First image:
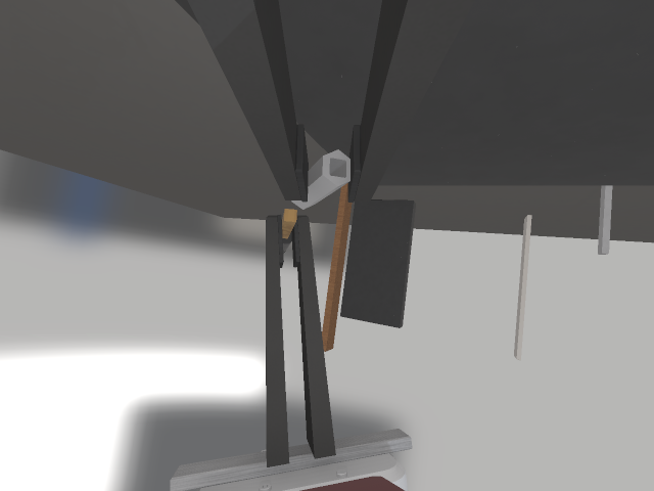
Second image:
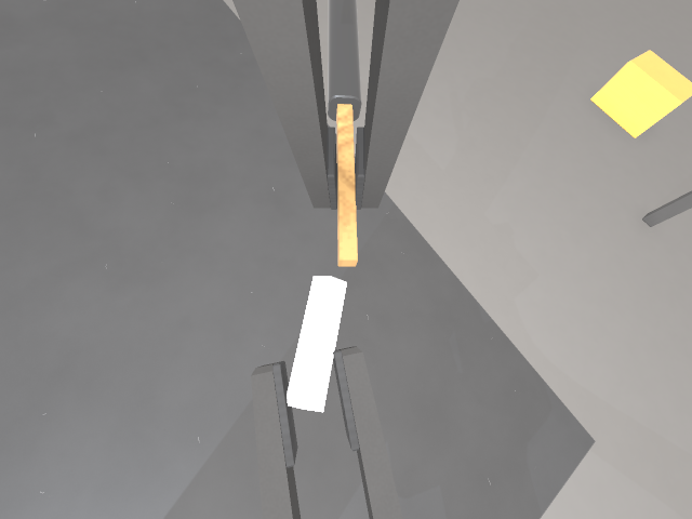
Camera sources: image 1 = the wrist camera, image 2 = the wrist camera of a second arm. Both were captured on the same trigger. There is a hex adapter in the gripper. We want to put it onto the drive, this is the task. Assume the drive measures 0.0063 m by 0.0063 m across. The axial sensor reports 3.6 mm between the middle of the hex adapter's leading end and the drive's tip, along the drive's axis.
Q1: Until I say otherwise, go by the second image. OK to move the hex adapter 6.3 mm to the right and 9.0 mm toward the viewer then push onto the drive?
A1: Not yet. Swing the hex adapter's rear end 11° to the right, pivoting on its leading end. Then make that move, and push it straight on.

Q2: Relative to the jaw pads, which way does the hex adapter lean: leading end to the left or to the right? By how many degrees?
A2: 22° right
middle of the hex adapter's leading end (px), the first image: [303, 196]
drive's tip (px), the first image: [290, 215]
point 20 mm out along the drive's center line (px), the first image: [293, 206]
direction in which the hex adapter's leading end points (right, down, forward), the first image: [-0.37, 0.09, 0.92]
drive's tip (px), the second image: [347, 263]
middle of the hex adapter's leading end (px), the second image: [330, 281]
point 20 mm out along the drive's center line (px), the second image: [348, 321]
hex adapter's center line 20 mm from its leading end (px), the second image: [319, 336]
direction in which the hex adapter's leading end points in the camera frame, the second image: [0.17, -0.91, 0.37]
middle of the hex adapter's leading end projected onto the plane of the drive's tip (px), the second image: [330, 272]
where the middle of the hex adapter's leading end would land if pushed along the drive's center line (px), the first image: [302, 197]

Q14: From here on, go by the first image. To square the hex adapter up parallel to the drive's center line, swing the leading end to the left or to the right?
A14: right

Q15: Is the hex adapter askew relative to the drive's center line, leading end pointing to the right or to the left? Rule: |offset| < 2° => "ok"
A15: left

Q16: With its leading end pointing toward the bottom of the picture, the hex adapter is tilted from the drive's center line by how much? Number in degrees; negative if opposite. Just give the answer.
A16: 0

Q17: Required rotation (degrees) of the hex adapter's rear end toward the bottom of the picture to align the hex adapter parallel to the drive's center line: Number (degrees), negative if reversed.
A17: 0
